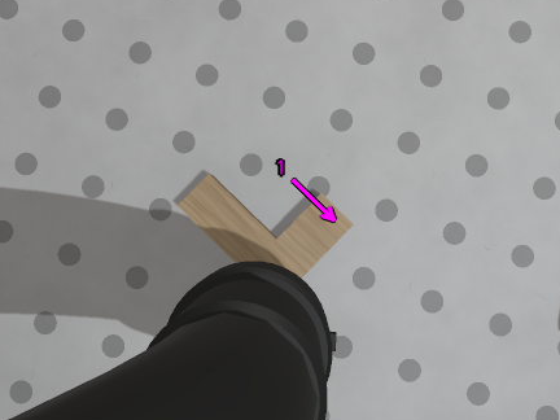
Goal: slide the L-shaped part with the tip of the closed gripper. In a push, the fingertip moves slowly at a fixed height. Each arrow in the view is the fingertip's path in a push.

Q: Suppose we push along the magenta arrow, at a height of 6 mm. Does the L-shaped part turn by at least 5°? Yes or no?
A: Yes
